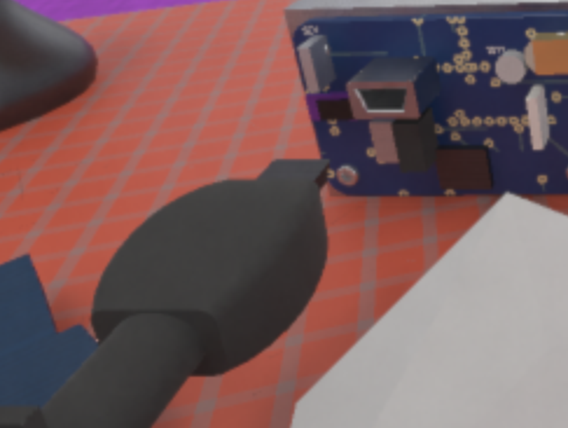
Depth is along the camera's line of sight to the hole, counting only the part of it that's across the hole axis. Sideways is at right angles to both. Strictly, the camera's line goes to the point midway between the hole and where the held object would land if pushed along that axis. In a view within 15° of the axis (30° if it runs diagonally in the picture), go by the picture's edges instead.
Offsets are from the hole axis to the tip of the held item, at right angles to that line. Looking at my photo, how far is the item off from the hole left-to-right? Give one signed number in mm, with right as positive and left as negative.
-1.3 mm
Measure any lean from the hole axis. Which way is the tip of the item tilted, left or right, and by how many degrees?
Left, 2.8 degrees
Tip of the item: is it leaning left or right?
Left.
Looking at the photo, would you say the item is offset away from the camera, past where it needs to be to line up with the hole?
No
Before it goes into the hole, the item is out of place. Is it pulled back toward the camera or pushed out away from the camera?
Pulled back
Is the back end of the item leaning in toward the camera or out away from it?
toward
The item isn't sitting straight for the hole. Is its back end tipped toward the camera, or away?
Toward
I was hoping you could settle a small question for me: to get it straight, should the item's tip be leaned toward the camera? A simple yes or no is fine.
Yes
